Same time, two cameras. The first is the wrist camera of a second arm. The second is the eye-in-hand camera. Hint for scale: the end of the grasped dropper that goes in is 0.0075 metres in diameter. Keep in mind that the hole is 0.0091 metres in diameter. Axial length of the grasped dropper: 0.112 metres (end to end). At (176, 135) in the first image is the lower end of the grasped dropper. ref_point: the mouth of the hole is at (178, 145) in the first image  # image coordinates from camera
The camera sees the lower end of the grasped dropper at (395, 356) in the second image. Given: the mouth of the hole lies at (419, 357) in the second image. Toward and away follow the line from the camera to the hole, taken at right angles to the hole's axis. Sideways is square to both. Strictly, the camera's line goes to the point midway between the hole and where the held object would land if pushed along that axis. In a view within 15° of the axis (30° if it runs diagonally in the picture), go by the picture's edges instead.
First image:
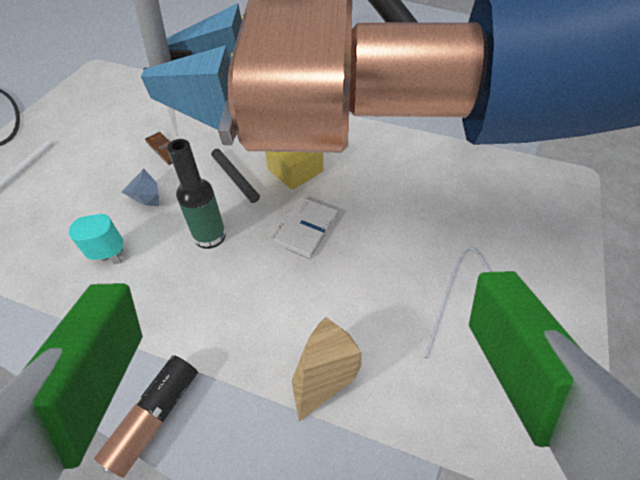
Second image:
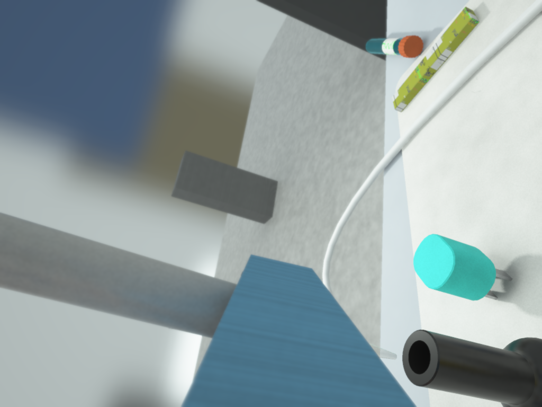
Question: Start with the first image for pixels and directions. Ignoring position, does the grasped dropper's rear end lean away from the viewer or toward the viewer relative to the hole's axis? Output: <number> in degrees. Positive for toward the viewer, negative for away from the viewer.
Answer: -5
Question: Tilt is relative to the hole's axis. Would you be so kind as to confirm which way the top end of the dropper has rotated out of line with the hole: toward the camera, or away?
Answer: Away
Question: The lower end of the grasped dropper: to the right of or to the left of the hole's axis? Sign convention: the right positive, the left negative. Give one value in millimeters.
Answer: 1
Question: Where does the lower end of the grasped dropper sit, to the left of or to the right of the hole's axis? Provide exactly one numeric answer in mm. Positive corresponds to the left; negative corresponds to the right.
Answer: -1
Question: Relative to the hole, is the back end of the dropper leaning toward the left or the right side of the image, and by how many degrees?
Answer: Toward the right side, 5 degrees
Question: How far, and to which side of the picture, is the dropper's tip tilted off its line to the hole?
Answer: 5° to the left
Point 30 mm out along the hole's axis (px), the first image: (164, 106)
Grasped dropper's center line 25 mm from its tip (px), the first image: (168, 99)
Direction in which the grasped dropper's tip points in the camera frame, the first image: [-0.05, 0.70, 0.71]
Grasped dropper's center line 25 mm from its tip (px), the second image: (321, 336)
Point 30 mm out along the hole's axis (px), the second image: (325, 336)
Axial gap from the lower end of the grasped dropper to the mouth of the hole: 8 mm
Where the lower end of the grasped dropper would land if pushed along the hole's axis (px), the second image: (419, 362)
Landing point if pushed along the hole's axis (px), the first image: (180, 145)
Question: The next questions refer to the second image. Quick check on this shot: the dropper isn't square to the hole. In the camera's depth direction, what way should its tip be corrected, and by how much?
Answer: Toward the camera, 7°
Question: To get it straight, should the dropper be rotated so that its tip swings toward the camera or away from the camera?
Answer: Toward the camera
